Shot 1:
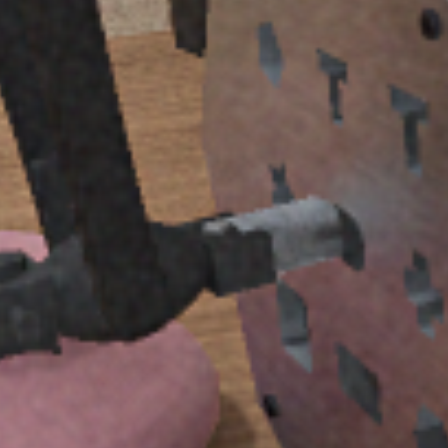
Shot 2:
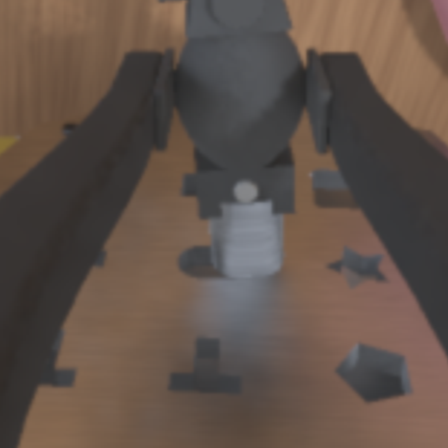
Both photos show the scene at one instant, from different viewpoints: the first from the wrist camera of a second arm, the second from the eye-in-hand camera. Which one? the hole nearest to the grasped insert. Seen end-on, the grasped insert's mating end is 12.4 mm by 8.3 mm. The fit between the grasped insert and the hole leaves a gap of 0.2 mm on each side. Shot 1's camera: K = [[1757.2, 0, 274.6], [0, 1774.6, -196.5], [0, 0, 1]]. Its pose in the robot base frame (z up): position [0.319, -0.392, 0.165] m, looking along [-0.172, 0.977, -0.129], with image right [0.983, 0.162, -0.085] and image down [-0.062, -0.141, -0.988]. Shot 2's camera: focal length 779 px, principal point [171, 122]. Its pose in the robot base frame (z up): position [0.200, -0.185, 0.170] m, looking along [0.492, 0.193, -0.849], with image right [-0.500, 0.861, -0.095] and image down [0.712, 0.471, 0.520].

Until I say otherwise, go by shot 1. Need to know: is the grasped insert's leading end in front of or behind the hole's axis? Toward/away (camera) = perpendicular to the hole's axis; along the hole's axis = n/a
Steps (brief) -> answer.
Shot 1: tip at [327, 226], hole at [346, 238]
Shot 2: tip at [248, 261], hole at [213, 262]
Let g be the gap along the axis, d the offset away from shot 1's camera, and s the offset downward in shot 1
s ≈ -2.3 mm
In shot 1 it looks 2.5 mm out along the axis: 0.93 g + 0.37 d = 2.5
In shot 2 it looks 6.0 mm across the axis (right is positive): 0.94 d - 0.33 s = 6.0
Solving: g = 0.5 mm, d = 5.6 mm
So: Behind

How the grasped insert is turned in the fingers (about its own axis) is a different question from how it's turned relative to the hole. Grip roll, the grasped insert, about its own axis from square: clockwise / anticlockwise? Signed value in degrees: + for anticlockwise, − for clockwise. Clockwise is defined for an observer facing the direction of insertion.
3

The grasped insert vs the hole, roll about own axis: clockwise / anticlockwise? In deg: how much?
Anticlockwise, 5°

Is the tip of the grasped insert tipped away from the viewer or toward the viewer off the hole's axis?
Away
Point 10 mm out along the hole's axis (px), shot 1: [285, 252]
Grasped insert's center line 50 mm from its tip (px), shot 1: [14, 307]
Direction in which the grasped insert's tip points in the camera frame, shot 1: [0.90, -0.13, 0.42]
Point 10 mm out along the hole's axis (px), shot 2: [213, 216]
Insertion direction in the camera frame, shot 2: [0.04, 0.85, 0.52]
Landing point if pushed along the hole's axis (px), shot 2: [248, 263]
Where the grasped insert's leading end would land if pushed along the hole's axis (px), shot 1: [329, 225]

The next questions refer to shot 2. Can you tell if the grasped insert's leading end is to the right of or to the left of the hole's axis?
Right

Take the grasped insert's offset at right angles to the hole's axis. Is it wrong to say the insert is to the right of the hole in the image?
No
